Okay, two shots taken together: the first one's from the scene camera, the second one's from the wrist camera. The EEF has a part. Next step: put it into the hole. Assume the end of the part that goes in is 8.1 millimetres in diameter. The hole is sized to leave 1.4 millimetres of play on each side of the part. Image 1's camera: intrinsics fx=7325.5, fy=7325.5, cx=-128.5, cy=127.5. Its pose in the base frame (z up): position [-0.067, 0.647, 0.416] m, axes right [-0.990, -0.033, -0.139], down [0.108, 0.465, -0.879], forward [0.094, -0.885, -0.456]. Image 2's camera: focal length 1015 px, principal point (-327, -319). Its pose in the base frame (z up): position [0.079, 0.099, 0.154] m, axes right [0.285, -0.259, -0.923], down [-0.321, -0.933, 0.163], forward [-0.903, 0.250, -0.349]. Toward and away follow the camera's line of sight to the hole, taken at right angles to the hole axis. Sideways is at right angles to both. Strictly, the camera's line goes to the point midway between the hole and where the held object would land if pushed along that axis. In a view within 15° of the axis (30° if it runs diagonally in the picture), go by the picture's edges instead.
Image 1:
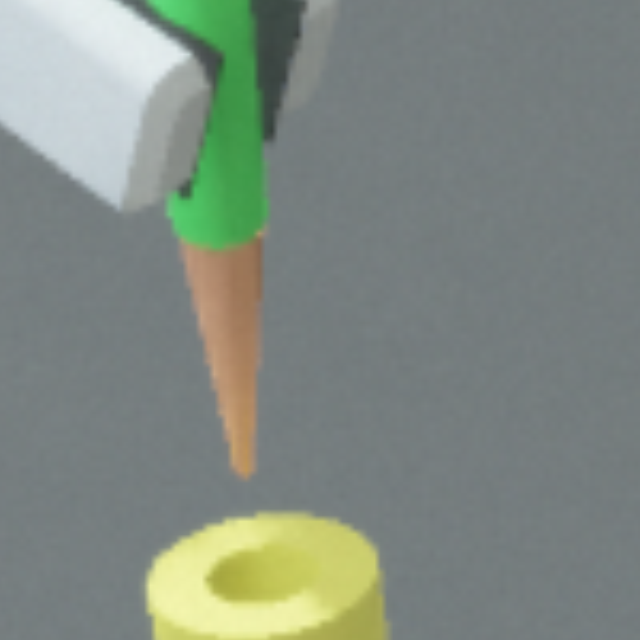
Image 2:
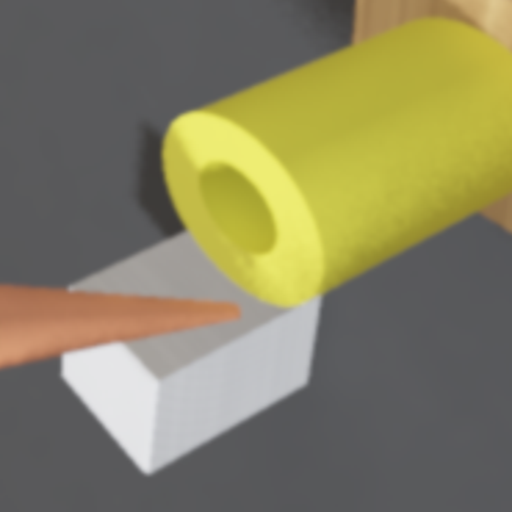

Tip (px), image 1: (244, 470)
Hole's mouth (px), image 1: (262, 575)
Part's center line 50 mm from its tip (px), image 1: (208, 91)
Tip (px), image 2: (235, 310)
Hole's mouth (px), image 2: (236, 206)
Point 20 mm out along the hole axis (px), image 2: (109, 266)
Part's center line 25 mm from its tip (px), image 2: (45, 321)
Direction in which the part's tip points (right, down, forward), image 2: [0.97, 0.09, 0.23]
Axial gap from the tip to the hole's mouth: 6.2 mm
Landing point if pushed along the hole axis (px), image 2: (274, 290)
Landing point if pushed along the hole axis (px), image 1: (251, 526)

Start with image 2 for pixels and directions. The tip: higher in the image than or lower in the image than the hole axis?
Lower

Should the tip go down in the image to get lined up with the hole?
No

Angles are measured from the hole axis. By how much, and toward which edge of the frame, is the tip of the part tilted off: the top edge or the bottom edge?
15.8° toward the bottom edge

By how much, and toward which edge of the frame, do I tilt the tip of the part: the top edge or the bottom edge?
15.8° toward the top edge

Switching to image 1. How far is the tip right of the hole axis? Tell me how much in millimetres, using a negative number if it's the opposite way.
-0.4
